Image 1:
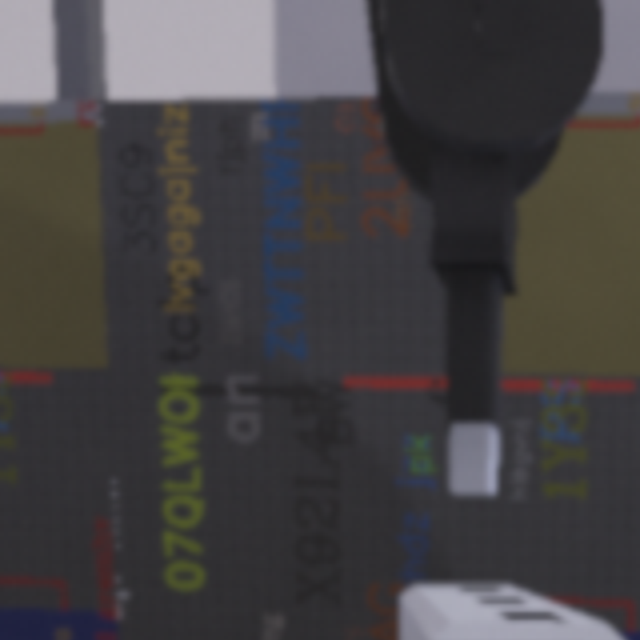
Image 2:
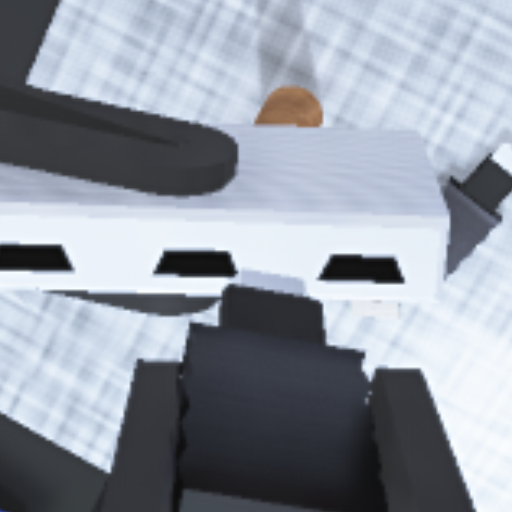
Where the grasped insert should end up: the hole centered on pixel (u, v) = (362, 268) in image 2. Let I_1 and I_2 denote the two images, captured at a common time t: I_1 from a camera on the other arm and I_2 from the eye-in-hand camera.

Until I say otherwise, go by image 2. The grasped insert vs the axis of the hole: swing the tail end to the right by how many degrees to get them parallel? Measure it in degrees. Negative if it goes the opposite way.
0
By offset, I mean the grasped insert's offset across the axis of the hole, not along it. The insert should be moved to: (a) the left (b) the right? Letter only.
b
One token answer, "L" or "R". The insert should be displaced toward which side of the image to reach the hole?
R
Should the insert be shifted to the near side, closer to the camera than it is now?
No
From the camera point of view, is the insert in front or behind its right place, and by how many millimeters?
In front, 4.1 mm
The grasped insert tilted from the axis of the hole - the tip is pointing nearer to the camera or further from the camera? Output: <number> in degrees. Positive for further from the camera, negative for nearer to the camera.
0
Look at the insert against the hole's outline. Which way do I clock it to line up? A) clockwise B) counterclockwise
B
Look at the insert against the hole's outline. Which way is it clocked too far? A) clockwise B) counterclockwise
A
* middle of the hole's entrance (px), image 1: (479, 589)
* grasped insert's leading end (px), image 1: (473, 493)
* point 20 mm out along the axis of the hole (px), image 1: (481, 407)
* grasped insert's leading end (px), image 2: (269, 284)
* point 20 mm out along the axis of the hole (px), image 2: (374, 333)
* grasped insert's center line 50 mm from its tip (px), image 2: (277, 495)
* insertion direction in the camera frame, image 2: [0.01, -0.40, 0.92]
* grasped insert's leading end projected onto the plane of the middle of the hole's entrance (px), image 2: (268, 254)
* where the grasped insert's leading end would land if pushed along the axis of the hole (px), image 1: (472, 595)
